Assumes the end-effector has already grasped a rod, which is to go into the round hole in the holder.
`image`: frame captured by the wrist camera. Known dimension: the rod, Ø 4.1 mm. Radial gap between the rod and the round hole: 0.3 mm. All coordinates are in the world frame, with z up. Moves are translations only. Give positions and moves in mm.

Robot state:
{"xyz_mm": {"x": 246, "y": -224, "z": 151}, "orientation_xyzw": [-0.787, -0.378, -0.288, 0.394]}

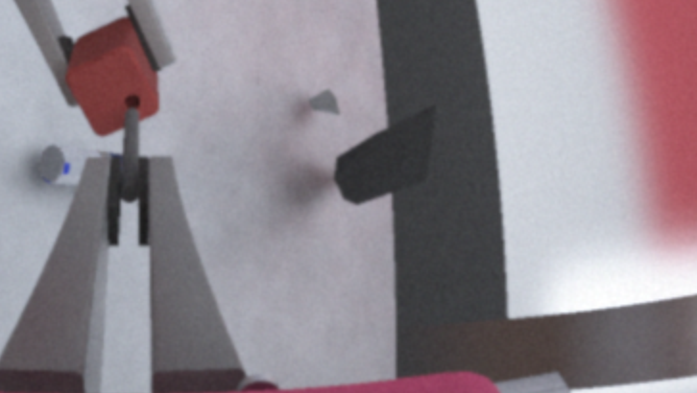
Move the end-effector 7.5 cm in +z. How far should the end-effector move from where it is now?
{"x": 0, "y": 0, "z": 75}
